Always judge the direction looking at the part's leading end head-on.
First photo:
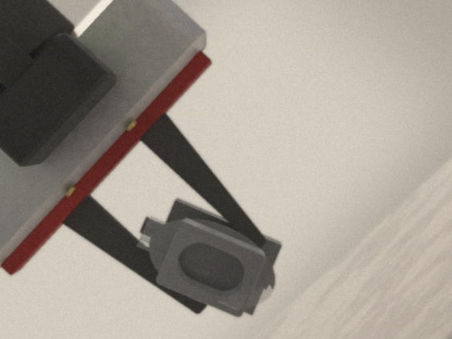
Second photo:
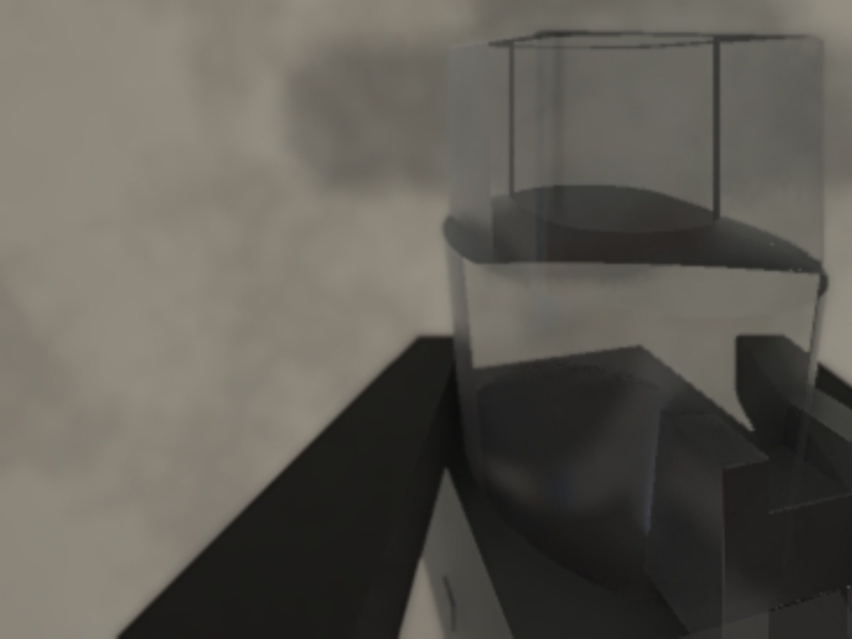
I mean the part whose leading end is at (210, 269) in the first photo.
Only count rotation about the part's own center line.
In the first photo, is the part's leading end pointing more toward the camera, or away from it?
Toward

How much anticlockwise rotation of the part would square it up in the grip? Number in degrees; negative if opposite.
-20

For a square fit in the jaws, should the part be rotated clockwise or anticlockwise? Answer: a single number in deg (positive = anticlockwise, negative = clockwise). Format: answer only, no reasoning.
-20
